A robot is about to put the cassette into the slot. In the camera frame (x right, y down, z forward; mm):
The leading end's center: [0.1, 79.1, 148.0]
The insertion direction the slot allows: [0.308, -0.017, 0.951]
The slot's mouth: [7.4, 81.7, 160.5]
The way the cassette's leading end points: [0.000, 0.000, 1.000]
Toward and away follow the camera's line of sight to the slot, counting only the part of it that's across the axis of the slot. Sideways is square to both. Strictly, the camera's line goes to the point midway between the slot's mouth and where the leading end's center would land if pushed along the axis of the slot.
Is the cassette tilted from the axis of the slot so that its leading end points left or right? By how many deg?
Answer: Left, 15 degrees
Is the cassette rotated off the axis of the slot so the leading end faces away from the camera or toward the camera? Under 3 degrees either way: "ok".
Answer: Away
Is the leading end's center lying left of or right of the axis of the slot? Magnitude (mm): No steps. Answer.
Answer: Left, 4 mm
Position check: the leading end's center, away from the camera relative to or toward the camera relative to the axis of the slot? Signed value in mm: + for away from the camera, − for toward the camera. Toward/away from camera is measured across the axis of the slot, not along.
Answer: -1
